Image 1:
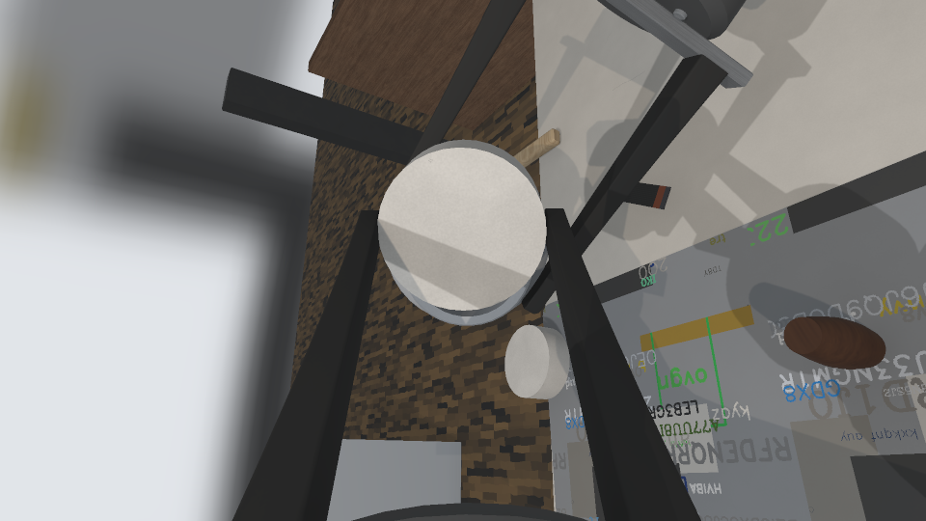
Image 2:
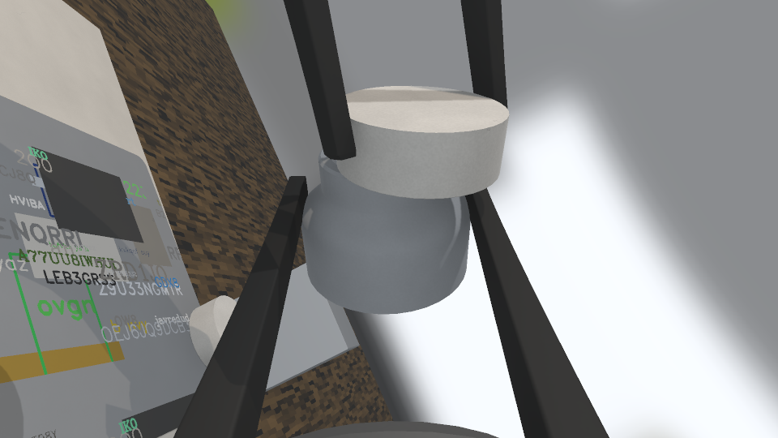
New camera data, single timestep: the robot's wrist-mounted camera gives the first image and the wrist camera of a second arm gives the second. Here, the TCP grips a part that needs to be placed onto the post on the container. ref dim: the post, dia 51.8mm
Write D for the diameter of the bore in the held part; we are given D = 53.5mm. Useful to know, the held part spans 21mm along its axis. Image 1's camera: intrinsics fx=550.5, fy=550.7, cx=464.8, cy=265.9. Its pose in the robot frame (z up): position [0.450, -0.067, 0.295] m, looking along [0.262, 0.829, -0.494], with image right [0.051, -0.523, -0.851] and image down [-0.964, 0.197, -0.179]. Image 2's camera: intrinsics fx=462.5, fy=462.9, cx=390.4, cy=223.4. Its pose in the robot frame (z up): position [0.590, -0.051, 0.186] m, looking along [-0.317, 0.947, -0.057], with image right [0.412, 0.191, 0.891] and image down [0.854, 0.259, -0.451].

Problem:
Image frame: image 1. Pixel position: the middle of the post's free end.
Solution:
(467, 267)
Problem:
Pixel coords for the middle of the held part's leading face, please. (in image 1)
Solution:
(464, 217)
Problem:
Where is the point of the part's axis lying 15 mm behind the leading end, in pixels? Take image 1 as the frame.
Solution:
(462, 228)
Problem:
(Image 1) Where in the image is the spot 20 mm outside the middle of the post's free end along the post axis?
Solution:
(468, 286)
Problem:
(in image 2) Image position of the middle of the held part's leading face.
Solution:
(417, 163)
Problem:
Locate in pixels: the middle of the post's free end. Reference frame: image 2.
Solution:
(384, 151)
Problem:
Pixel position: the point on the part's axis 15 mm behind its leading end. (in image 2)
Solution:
(420, 123)
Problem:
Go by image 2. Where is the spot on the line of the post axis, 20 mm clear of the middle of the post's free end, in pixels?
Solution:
(382, 101)
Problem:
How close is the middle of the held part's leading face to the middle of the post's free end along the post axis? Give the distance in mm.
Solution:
2.1 mm
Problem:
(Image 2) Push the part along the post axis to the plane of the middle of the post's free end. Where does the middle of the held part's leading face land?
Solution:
(417, 169)
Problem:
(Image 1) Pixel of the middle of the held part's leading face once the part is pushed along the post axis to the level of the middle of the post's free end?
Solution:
(464, 216)
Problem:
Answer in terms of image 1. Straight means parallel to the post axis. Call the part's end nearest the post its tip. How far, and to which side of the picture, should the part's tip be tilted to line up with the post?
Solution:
4° to the left
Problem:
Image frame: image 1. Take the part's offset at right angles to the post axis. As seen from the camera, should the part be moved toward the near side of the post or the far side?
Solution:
far
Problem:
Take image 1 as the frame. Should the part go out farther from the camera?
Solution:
Yes
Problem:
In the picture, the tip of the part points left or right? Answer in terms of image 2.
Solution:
left
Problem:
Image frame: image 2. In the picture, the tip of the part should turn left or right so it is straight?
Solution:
right
